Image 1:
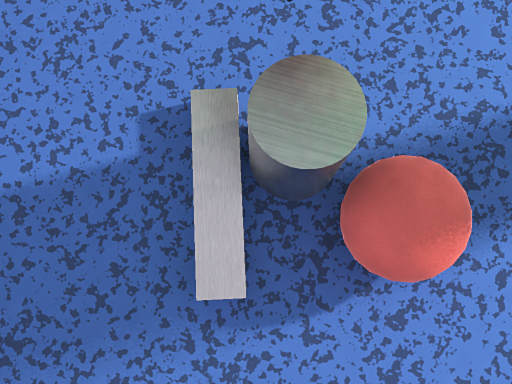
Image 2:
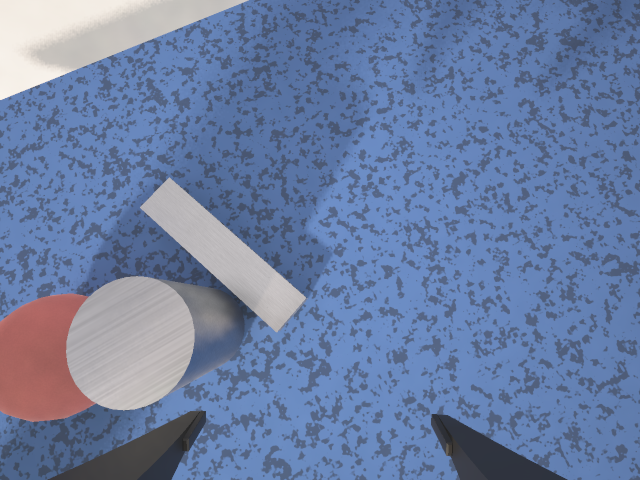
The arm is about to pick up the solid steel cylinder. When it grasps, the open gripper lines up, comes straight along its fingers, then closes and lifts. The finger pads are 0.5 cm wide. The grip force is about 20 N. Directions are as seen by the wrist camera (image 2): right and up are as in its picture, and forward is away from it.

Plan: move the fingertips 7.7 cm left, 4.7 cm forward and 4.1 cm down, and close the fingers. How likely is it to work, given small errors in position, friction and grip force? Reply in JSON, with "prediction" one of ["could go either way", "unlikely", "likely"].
{"prediction": "unlikely"}

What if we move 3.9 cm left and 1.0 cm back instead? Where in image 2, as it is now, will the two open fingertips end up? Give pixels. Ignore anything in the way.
(82, 431) and (324, 435)

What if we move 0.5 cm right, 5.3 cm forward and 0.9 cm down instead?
(249, 381) and (407, 383)
